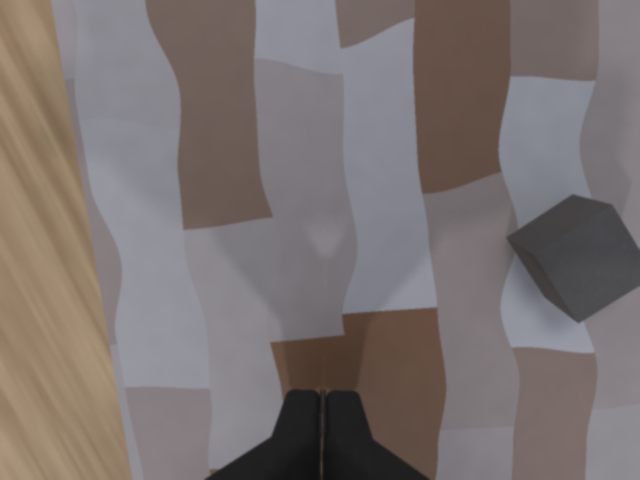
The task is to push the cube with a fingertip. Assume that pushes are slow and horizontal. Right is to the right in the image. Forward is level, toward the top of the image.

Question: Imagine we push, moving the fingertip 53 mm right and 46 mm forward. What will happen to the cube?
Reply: It slides, and turns clockwise by about 35° (seen from above).
